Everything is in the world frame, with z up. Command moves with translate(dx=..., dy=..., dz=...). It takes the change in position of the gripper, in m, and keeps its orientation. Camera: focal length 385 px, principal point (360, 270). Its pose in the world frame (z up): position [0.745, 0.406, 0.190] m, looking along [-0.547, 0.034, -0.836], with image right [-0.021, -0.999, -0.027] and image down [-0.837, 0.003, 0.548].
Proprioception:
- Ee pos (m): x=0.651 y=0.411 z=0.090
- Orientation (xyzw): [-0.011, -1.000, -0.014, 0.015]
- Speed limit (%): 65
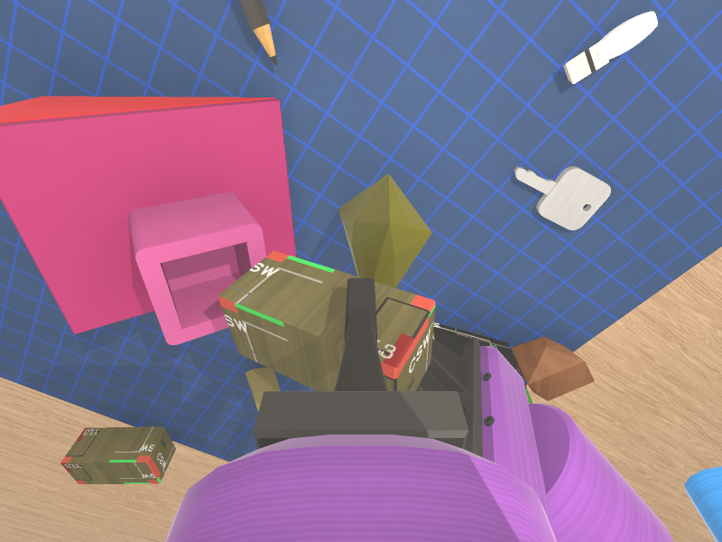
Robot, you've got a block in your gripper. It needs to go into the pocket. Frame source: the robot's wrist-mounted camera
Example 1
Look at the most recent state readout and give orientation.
[-0.011, -1.000, -0.014, 0.015]
